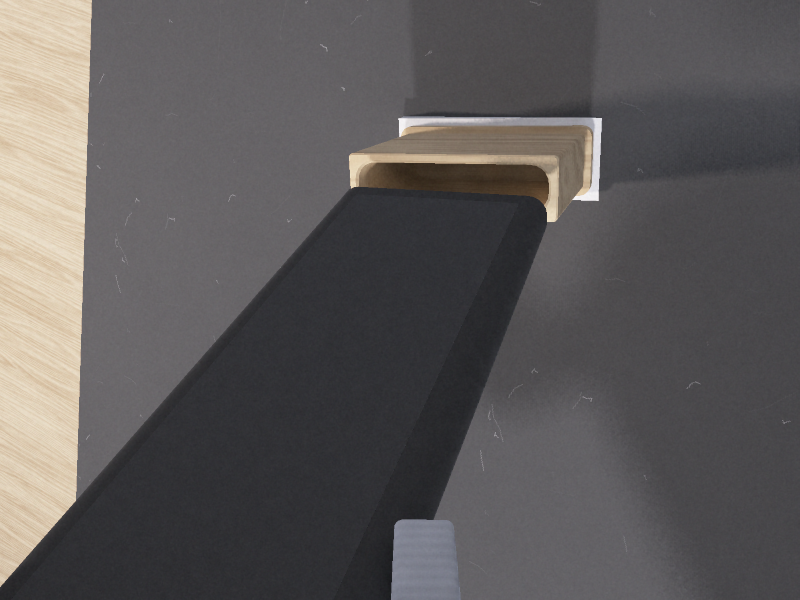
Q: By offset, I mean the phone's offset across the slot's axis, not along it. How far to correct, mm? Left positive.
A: 3 mm
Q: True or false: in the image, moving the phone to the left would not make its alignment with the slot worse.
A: True
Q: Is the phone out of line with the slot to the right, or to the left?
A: right
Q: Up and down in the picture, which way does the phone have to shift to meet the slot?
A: Up
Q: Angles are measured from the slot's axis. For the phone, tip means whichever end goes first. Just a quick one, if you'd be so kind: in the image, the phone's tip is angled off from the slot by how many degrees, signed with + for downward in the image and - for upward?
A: -15°
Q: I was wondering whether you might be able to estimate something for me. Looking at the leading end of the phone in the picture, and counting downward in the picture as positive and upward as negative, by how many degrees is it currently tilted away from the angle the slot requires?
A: -15°
